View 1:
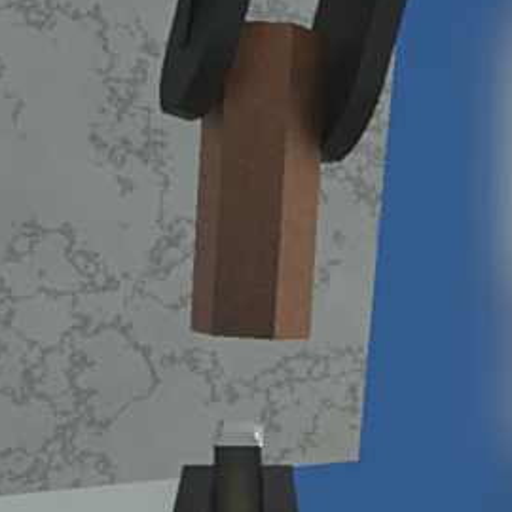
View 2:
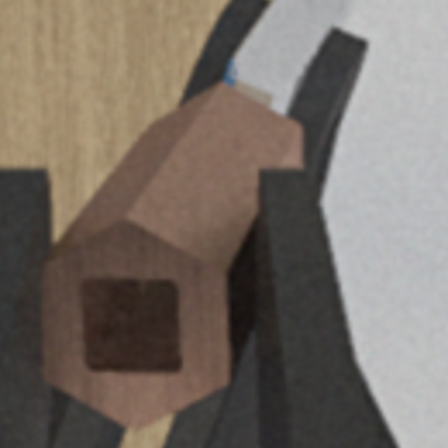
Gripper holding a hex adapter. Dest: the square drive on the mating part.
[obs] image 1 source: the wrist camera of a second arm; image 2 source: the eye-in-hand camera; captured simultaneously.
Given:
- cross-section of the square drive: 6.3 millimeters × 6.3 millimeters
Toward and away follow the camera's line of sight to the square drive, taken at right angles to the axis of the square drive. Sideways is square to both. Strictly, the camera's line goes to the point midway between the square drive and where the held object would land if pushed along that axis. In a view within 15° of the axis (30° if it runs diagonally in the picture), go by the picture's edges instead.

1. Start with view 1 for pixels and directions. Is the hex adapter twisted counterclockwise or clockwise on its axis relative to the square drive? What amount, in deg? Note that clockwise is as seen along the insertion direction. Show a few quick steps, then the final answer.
Across its leading end, its midline runs from [200, 334] to [297, 337]
Matched to the square drive, that would run from [197, 332] to [301, 338]
So it's rolled about 23° counterclockwise
=> counterclockwise, 23°
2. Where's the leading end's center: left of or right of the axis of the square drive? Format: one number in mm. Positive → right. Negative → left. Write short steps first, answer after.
Leading end at [249, 335], square drive at [238, 426]
Gap along the axis ≈ 12.1 mm
Pushed straight on, it lands at [249, 424]
Its miss has a component of 11.6 px right
Scale that way ≈ 7.76 px/mm
Offset = 11.6 / 7.76 = 1.5 mm
=> 1.5
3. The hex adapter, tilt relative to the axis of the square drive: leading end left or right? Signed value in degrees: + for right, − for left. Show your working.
Leading end at [249, 335]
30 mm back along its center line: [263, 94]
If it were straight, that would be at [249, 91]
The difference has a component of 14.8 px right
At about 8.29 px/mm, that's 14.8 / 8.29 = 1.8 mm
Its tail end leans asin(1.8 / 30) = 3° that way, so its leading end points left
=> -3
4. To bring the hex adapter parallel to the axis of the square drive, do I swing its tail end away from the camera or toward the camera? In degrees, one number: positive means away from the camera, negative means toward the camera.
-14
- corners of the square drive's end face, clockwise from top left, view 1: [218, 419], [258, 419], [258, 434], [217, 434]
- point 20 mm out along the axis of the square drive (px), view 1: [237, 275]
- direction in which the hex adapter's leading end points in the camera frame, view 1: [-0.06, 1.00, 0.06]
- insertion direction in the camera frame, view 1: [0.00, 0.95, 0.31]
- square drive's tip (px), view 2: [249, 104]
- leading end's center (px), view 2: [226, 166]
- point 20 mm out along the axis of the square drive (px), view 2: [178, 212]
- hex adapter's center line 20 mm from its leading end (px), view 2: [181, 242]
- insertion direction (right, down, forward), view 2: [0.31, -0.37, 0.88]
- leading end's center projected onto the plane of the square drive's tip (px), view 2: [266, 104]
